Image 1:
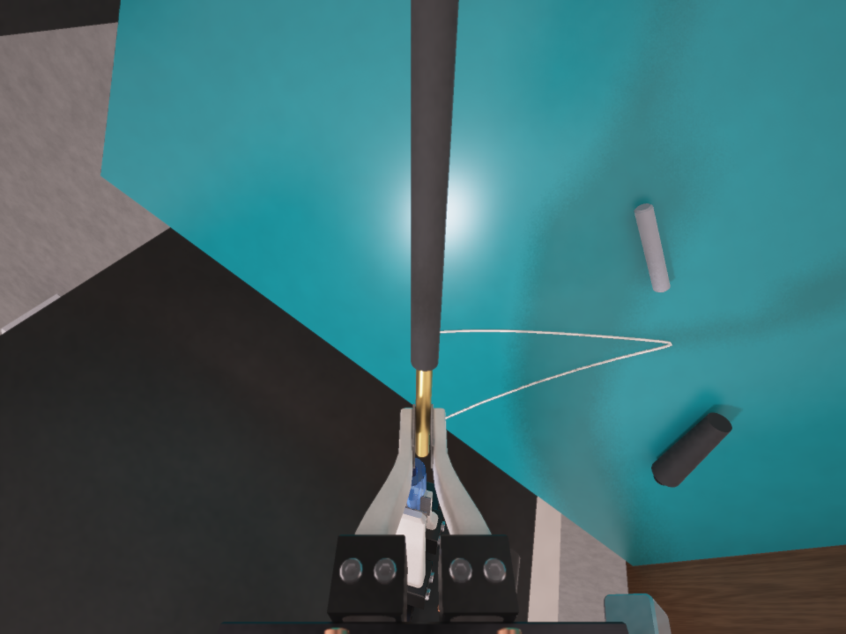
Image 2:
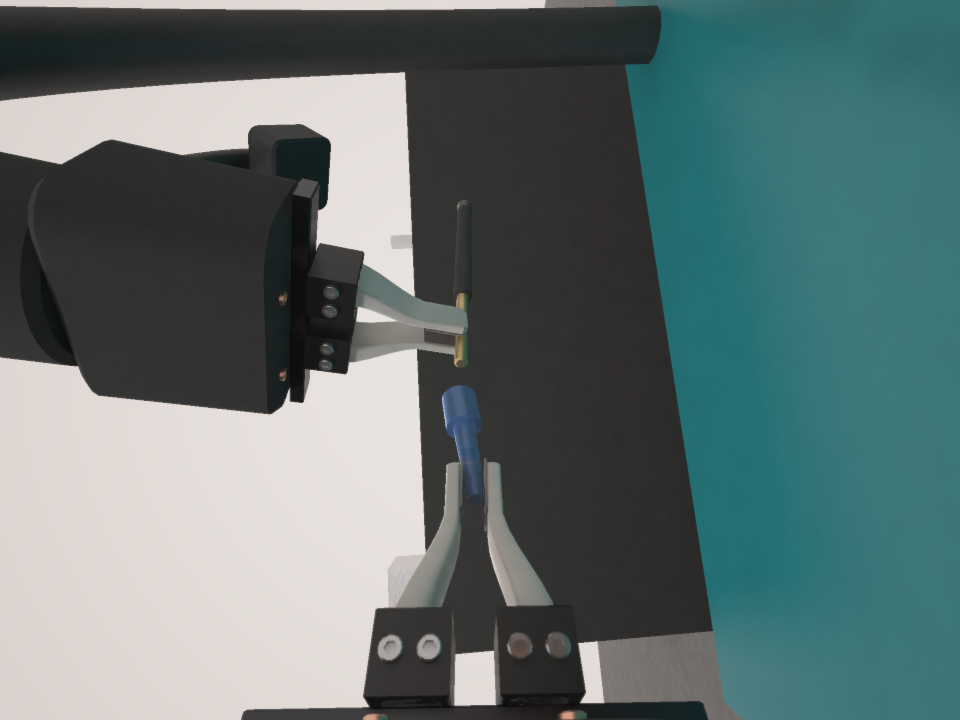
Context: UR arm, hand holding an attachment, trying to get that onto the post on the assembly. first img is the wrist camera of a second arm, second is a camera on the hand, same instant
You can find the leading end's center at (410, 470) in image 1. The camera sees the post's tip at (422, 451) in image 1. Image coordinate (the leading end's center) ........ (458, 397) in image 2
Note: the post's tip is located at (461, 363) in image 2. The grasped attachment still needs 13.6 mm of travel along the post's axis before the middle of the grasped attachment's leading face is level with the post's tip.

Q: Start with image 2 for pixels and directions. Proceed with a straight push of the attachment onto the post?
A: No. Tilt the attachment's rear end 8 degrees to the left, pivoting on its leading end. Shift the attachment 0.0006 m to the right and 0.0045 m toward the viewer. Then push it straight on.
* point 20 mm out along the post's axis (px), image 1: (421, 480)
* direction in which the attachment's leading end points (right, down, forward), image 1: [-0.02, -0.70, -0.71]
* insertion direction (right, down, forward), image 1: [0.02, -0.79, -0.61]
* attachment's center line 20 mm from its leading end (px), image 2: (466, 439)
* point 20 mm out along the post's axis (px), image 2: (460, 401)
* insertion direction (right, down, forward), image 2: [-0.02, -0.65, 0.76]
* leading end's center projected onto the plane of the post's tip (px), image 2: (459, 372)
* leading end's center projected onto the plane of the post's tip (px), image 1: (410, 450)
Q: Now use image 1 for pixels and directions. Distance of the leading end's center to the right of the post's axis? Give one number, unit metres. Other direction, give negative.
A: -0.0045
